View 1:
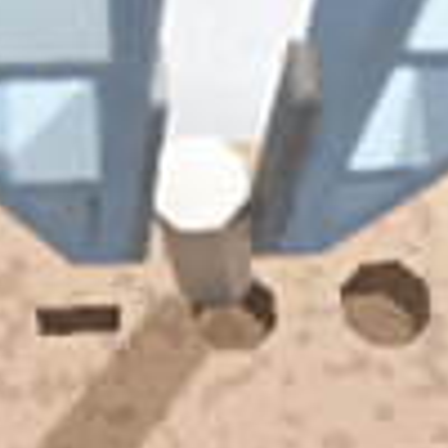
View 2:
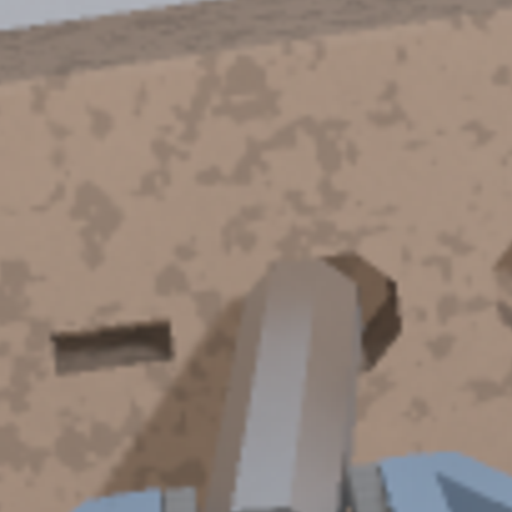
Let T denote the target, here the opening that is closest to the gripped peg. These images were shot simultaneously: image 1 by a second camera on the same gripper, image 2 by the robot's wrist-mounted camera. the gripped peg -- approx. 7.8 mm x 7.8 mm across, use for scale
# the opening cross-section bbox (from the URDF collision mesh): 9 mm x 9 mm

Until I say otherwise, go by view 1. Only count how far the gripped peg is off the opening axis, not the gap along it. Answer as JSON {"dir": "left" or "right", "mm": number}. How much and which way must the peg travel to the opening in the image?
{"dir": "right", "mm": 3.0}

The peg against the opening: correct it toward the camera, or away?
toward the camera

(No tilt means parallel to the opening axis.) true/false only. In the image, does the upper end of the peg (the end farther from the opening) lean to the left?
true

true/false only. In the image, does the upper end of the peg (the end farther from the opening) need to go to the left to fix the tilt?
false

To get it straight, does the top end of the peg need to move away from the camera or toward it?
Away

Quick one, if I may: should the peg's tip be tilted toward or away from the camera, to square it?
Toward
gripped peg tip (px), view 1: [214, 271]
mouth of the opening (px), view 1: [234, 311]
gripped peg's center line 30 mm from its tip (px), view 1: [200, 199]
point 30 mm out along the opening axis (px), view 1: [264, 199]
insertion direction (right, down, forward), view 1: [-0.12, 0.43, 0.90]
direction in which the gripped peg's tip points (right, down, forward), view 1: [0.00, 0.28, 0.96]
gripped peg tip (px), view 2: [304, 311]
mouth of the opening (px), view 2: [337, 315]
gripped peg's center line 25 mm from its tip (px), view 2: [281, 480]
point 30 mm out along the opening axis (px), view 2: [372, 441]
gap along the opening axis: 6.2 mm
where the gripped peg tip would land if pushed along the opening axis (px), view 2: [299, 289]
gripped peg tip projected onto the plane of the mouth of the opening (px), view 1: [209, 292]
